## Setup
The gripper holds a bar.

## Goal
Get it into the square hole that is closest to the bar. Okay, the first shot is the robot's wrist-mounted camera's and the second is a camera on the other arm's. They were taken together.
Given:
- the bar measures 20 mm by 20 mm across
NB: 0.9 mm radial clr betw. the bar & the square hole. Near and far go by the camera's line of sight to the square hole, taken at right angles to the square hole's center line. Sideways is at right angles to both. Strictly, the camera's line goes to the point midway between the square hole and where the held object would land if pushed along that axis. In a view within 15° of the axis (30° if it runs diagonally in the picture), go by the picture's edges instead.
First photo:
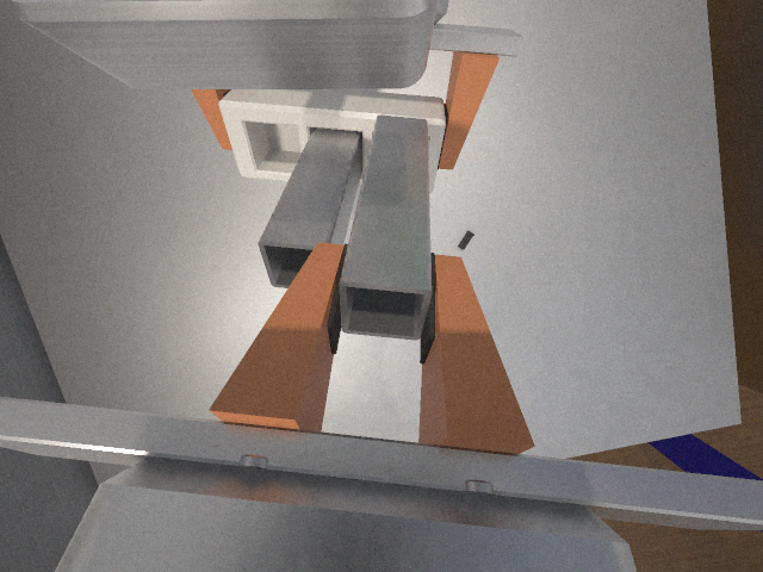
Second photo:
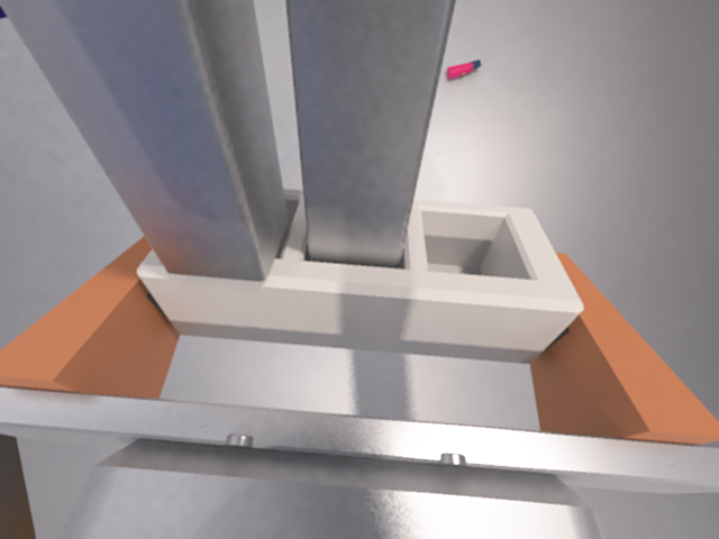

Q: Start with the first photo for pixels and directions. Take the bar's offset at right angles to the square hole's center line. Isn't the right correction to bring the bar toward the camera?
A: No
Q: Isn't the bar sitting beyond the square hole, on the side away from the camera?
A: No
